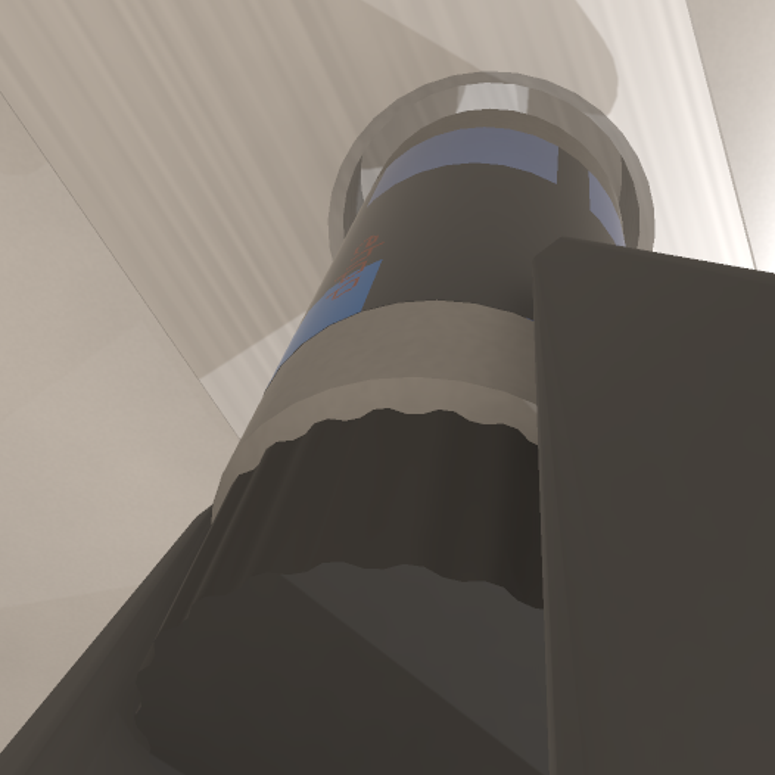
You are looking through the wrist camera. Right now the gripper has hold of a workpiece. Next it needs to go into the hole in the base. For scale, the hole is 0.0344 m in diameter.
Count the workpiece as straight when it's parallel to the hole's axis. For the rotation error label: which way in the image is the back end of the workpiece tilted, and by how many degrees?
Left, 4.4°

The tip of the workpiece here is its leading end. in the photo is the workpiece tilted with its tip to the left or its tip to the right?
right

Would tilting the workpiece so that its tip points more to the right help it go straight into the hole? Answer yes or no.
no

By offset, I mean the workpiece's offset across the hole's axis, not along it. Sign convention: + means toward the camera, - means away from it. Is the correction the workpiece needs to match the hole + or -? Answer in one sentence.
The correction is -.
